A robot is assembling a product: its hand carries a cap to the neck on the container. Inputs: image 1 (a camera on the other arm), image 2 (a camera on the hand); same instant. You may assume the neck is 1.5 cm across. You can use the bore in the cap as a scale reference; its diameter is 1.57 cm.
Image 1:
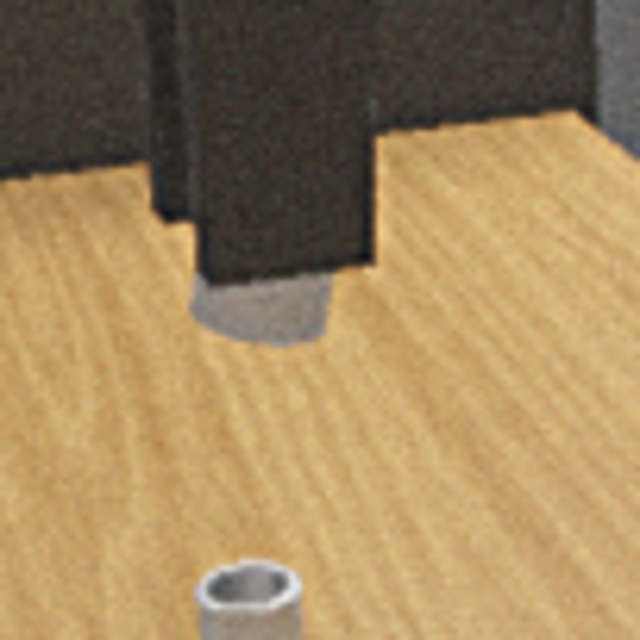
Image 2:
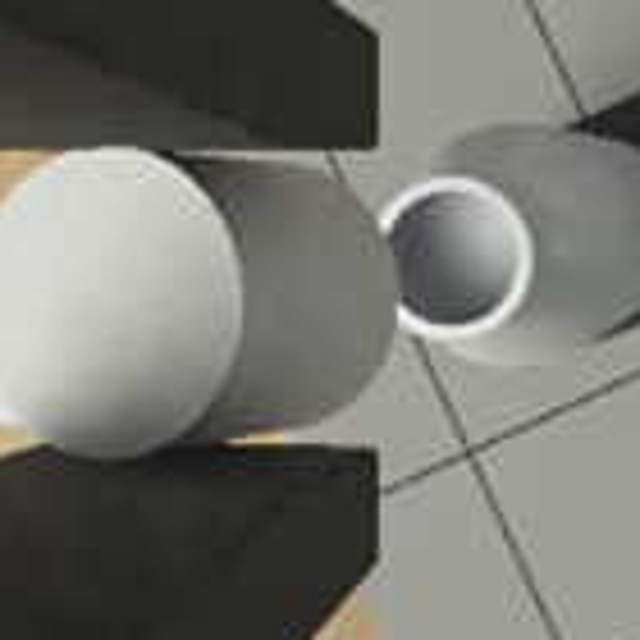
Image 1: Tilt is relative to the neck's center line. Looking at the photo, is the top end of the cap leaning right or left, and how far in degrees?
Right, 13°
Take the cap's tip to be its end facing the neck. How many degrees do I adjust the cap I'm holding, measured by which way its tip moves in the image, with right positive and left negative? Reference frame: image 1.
13°
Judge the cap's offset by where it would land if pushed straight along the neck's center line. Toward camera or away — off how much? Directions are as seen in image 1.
2.3 mm away from the camera.
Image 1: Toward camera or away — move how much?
2.3 mm toward the camera.
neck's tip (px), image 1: (247, 586)
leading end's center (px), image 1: (257, 321)
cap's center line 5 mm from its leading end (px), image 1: (262, 287)
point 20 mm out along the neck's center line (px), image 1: (235, 460)
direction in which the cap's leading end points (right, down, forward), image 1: [-0.19, 0.91, 0.38]
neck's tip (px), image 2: (450, 258)
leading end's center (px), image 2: (279, 296)
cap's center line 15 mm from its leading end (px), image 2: (169, 299)
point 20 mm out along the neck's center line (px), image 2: (405, 267)
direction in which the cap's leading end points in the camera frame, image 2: [0.36, 0.04, 0.93]
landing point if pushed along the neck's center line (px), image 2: (394, 271)
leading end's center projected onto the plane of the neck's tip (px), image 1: (279, 575)
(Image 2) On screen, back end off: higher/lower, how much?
Higher, 2°
